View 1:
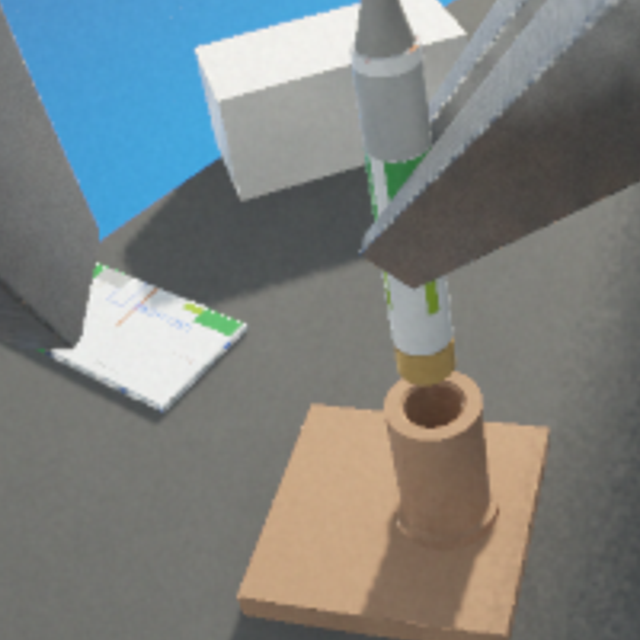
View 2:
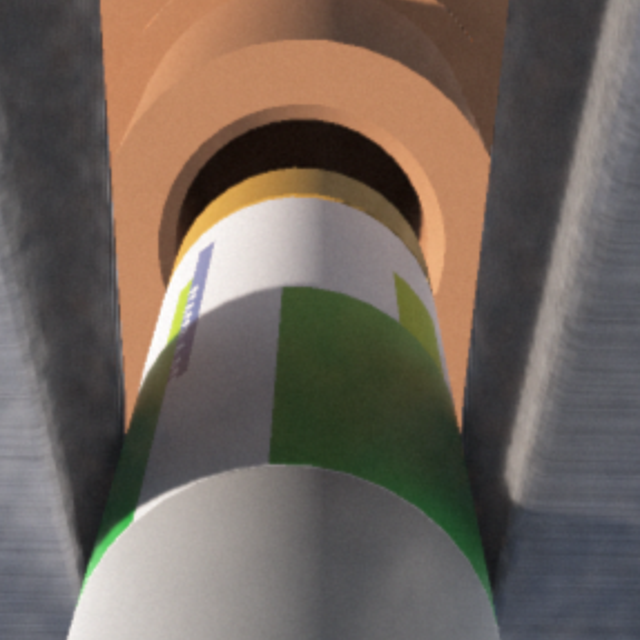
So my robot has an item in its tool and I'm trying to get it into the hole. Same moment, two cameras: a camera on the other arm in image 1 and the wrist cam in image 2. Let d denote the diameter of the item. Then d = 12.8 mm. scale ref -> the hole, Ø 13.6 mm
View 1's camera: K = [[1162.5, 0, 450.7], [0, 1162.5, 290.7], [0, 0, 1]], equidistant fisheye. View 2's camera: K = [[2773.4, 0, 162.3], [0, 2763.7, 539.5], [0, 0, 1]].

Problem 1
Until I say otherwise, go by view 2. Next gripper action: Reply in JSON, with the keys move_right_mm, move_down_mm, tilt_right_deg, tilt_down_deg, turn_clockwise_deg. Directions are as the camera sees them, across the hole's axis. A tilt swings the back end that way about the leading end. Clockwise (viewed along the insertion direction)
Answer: {"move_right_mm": 0.0, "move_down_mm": -0.3, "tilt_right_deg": 0, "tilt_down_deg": 0, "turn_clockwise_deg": 0}
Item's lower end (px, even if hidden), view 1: [426, 367]
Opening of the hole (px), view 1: [432, 403]
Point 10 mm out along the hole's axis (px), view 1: [428, 371]
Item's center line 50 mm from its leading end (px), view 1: [402, 179]
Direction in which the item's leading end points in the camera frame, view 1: [0.08, 0.76, 0.65]
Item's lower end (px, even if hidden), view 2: [300, 293]
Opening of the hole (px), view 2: [301, 247]
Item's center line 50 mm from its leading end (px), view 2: [287, 590]
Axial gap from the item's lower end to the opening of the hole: 11.3 mm
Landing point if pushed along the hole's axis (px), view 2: [301, 252]
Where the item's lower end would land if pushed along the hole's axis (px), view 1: [431, 403]
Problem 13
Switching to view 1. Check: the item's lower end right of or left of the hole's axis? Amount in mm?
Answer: Left, 0.3 mm
